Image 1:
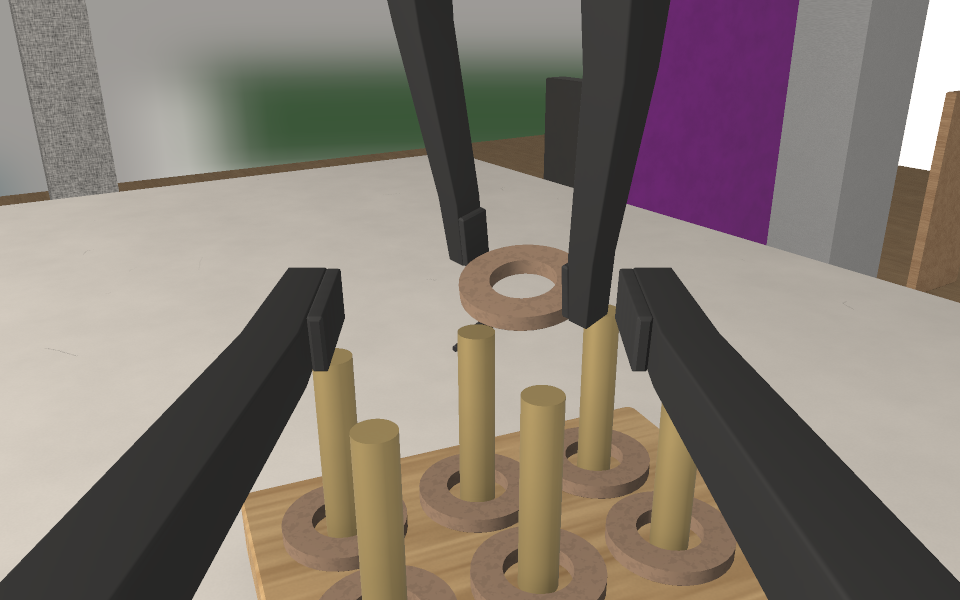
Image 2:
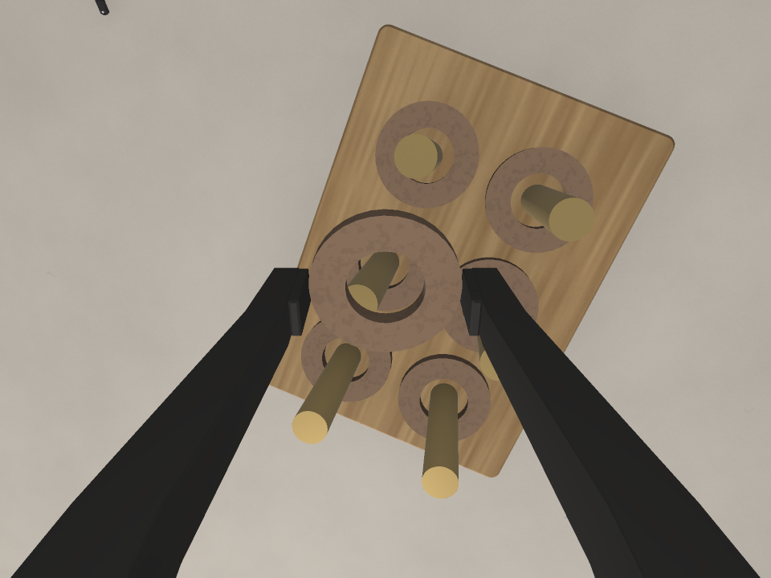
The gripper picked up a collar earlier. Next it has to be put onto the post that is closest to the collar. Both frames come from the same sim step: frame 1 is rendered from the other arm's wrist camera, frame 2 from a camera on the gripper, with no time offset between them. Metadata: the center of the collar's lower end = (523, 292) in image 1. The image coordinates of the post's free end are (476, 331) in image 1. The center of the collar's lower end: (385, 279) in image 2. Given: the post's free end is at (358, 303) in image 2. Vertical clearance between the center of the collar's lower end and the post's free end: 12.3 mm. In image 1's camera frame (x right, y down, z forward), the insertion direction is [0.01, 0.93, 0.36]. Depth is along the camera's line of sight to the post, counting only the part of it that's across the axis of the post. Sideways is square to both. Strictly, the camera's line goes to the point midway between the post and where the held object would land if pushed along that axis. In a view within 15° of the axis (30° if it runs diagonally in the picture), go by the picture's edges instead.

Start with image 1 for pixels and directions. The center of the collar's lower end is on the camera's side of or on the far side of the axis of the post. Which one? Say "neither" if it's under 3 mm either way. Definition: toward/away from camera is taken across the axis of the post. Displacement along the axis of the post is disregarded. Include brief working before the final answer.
Image 1: leading end at (523, 292), post at (476, 331)
Image 2: leading end at (385, 279), post at (358, 303)
Let g be the gap along the axis, d the offset away from image 1's camera, and s the offset to the right in image 1
s ≈ 14.0 mm
In image 1 it looks 11.4 mm out along the axis: 0.92 g + 0.4 d - 0.01 s = 11.4
In image 2 it looks 2.5 mm across the axis (right is positive): -0.97 d + 0.23 s = 2.5
Solving: g = 12.2 mm, d = 0.7 mm
So: neither
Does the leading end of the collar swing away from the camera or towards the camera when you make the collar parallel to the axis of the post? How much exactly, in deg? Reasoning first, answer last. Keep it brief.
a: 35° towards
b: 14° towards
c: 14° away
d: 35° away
If it were straight, the collar would be seen about 69° from end-on
It's seen about 55° from end-on
Its rear end leans 69 - 55 = 14° towards the camera, so its leading end points away from the camera
So: b
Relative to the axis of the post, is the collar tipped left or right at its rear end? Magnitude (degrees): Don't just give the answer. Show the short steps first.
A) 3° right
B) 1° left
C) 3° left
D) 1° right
Leading end at (523, 292)
10 mm back along its center line: (522, 263)
If it were straight, that would be at (524, 259)
The difference has a component of 2.2 px left
At about 3.48 px/mm, that's 2.2 / 3.48 = 0.6 mm
Its rear end leans asin(0.6 / 10) = 3° that way, so its leading end points right
So: C
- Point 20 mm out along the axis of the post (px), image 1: (475, 268)
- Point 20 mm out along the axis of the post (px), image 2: (343, 326)
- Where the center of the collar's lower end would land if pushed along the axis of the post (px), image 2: (391, 269)
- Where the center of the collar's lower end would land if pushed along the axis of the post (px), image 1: (523, 330)
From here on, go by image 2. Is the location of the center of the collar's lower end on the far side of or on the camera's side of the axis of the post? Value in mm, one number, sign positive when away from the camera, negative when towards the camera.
-13.7
